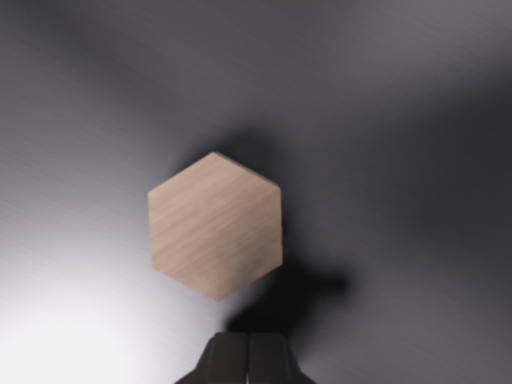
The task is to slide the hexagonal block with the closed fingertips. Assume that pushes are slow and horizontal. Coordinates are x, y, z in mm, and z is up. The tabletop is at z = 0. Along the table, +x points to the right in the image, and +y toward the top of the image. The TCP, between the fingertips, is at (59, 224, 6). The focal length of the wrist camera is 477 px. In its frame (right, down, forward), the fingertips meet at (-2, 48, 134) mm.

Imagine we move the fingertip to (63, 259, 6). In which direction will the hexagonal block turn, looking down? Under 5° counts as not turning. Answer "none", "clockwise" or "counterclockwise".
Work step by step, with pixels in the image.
The push goes from (248, 364) to (262, 241).
In the image, it goes mostly up.
The center of mass is at (218, 223).
The push's line passes right of the center of mass.
Pushing up, right of the center of mass, turns it counterclockwise.
Answer: counterclockwise

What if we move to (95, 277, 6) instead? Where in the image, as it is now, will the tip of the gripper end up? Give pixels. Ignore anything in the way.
(381, 173)
